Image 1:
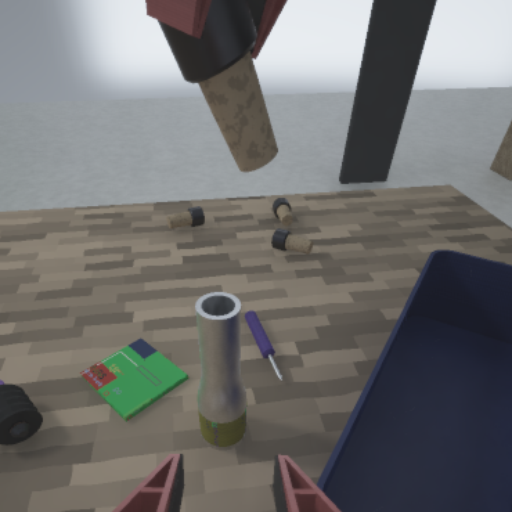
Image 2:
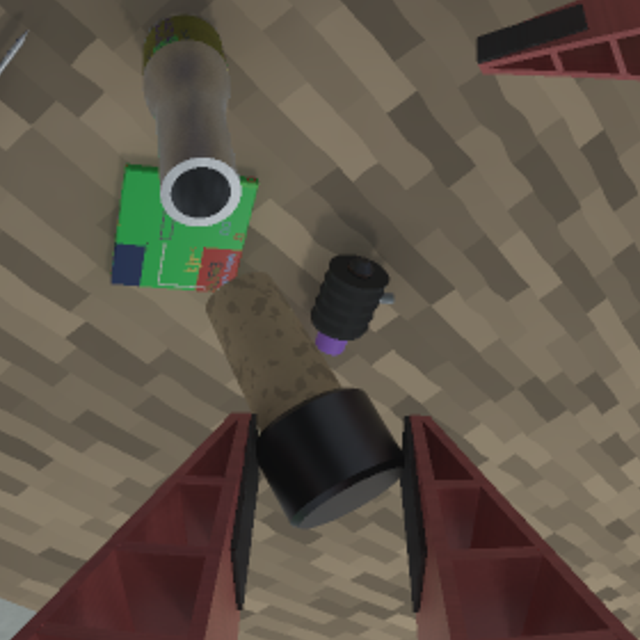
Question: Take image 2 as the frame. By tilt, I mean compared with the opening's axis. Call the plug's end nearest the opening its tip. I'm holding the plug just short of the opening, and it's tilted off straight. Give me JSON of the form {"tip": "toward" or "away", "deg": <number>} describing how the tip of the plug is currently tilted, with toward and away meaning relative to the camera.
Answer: {"tip": "toward", "deg": 20}
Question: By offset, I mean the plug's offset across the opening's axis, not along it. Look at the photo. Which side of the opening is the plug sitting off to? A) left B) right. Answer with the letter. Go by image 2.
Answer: B
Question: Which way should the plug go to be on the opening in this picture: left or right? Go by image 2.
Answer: left
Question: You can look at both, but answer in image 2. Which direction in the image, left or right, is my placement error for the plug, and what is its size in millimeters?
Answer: Right, 4.2 mm
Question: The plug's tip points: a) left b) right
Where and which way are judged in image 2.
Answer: a
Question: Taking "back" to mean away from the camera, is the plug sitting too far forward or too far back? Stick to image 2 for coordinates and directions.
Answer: too far forward
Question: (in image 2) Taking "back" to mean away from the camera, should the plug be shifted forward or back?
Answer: back
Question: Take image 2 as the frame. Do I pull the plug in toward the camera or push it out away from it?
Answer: Push it out away from the camera, 17.6 mm.
